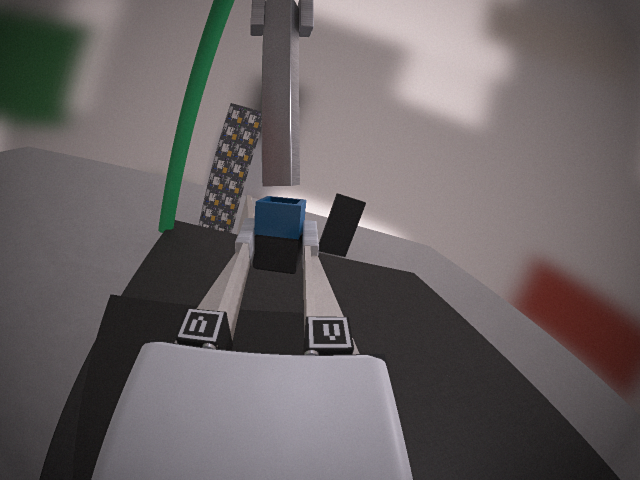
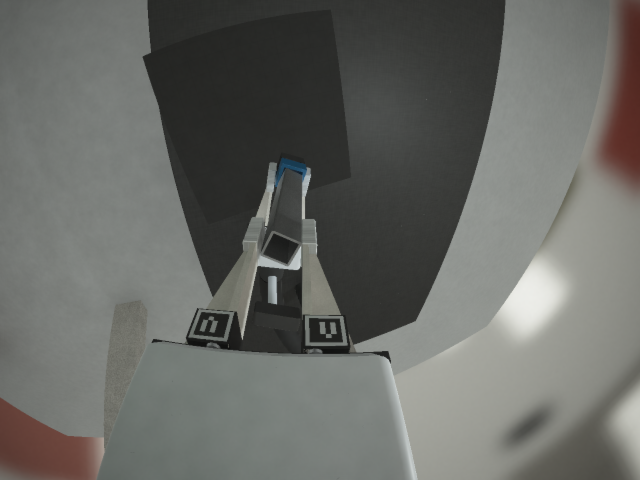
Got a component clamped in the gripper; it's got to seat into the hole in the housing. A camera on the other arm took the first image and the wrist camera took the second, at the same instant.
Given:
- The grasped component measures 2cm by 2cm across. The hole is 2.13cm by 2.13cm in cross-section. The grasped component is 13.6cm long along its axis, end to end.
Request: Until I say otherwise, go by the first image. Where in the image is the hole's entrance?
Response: (282, 200)
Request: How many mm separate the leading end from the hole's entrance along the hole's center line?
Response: 9.4 mm
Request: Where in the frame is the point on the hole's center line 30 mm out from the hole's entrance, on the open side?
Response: (286, 154)
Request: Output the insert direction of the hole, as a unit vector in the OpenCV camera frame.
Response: [-0.09, 0.96, 0.27]
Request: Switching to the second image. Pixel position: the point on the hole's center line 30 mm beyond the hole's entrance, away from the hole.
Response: (292, 189)
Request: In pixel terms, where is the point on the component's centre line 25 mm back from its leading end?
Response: (289, 187)
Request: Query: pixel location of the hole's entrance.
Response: (290, 178)
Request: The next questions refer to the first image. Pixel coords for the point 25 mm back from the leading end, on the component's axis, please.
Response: (281, 147)
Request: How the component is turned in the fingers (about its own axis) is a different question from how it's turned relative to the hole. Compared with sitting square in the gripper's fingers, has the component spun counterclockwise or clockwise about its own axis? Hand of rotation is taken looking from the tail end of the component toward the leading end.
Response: Clockwise
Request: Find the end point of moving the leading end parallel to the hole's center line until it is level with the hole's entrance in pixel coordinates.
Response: (280, 199)
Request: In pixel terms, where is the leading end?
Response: (281, 185)
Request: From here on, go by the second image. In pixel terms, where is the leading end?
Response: (290, 179)
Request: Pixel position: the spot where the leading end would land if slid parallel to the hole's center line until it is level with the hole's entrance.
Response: (289, 176)
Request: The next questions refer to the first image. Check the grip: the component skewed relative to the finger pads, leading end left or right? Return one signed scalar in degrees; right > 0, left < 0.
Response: 0.0
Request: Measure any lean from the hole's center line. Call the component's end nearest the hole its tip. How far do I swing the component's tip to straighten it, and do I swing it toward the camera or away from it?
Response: 3.2°, away from the camera
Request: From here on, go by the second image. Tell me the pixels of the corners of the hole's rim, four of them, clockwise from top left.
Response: (284, 167), (303, 172), (297, 189), (278, 184)
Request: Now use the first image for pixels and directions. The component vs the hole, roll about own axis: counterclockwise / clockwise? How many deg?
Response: 8.6 deg clockwise
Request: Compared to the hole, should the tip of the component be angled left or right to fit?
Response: Left.
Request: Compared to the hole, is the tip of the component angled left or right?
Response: Right.
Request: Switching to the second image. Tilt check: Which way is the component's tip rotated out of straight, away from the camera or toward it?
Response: The tip is rotated 4.5° away from the camera.
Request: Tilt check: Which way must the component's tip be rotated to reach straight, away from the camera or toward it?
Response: The tip must be rotated 4.5° toward the camera.
